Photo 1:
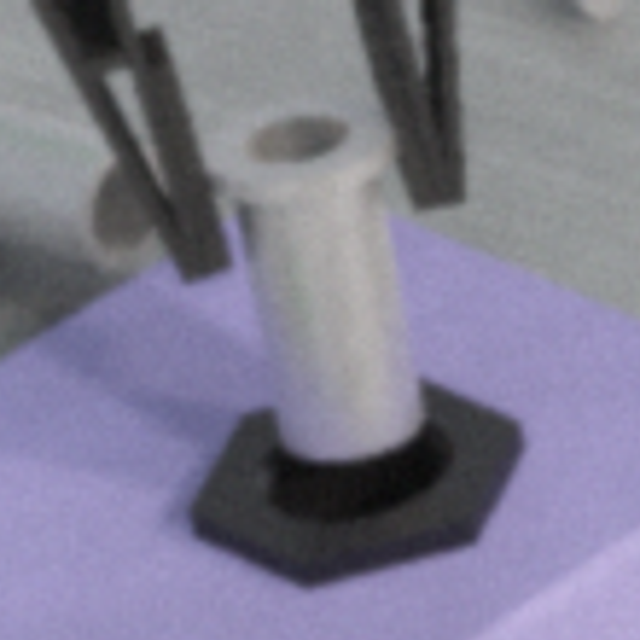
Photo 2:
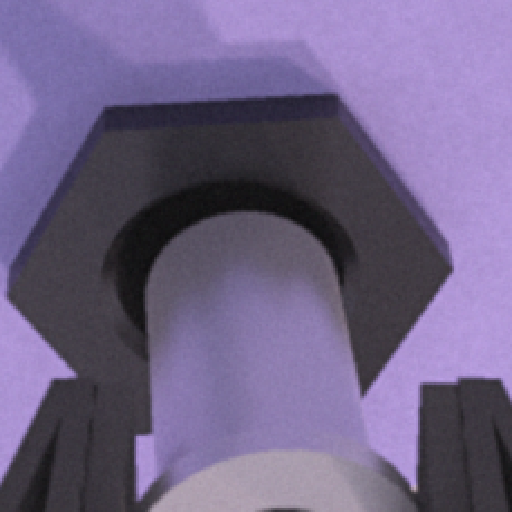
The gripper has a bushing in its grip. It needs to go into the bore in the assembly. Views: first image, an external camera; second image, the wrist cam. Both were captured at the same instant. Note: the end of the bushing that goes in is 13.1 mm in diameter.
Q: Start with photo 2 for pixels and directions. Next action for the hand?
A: Tilt the bushing's back end 2 degrees to the left and 6 degrees away from the viewer, pivoting on its tip. Move the bushing 2 mm away from the viewer. Then push it straight in.
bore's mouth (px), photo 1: (354, 465)
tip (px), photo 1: (352, 426)
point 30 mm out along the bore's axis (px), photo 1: (290, 180)
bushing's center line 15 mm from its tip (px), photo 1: (323, 275)
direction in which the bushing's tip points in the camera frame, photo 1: [0.13, 0.83, 0.55]
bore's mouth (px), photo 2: (230, 284)
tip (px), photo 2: (242, 294)
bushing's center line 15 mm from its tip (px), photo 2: (259, 431)
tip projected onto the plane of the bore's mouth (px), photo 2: (240, 265)
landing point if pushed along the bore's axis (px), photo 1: (358, 454)

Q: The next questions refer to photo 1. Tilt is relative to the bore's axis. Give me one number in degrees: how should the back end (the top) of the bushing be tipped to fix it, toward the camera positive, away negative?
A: +6°

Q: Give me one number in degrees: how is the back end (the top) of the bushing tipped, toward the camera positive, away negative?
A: -6°
